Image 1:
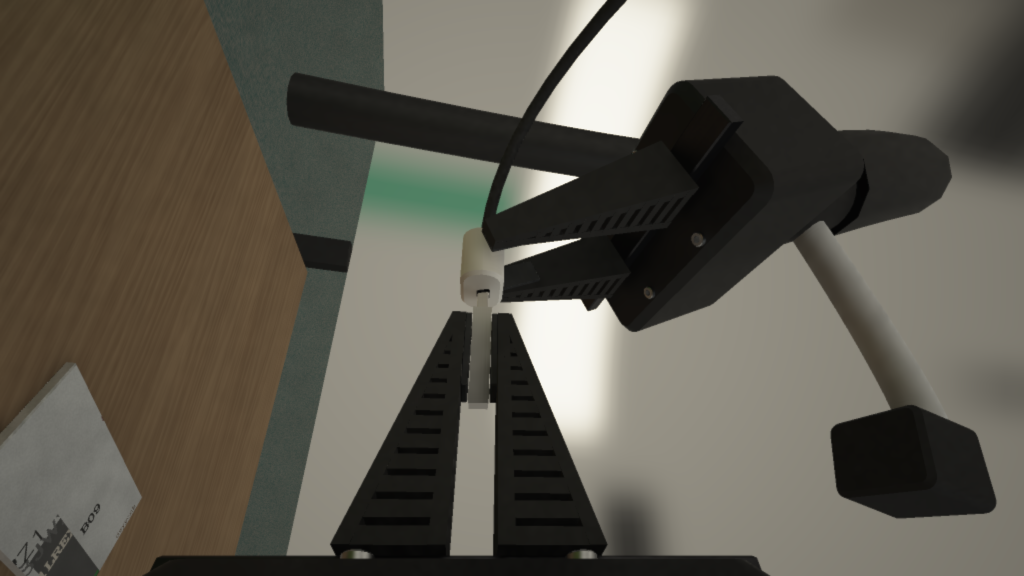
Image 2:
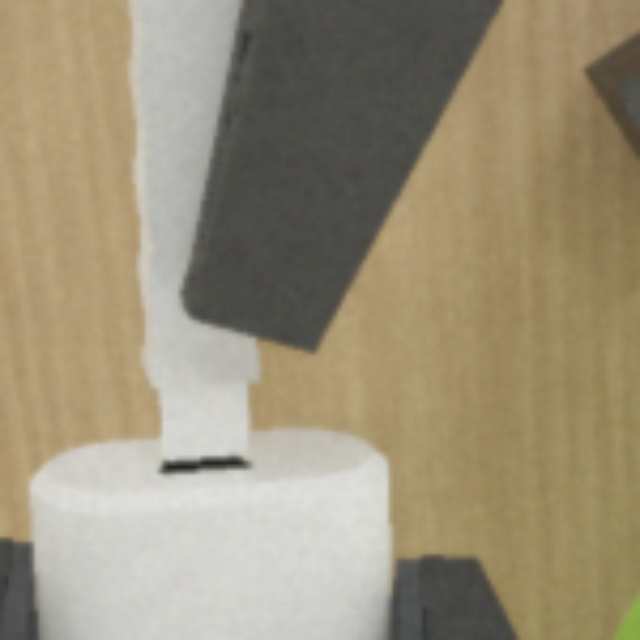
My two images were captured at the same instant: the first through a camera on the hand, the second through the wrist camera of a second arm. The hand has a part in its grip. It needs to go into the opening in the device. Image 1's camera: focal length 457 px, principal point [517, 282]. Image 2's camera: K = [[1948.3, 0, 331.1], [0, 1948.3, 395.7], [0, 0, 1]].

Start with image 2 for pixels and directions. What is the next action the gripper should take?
It's lined up and straight, so push it straight in.
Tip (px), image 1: [483, 296]
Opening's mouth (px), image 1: [483, 293]
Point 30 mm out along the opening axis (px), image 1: [478, 389]
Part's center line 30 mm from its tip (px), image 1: [478, 392]
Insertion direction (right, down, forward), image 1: [0.00, -0.87, 0.49]
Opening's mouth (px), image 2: [202, 462]
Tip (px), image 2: [203, 449]
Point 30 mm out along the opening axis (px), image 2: [186, 3]
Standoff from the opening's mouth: 0.9 mm
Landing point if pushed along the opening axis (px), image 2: [204, 462]
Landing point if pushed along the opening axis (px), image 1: [483, 293]
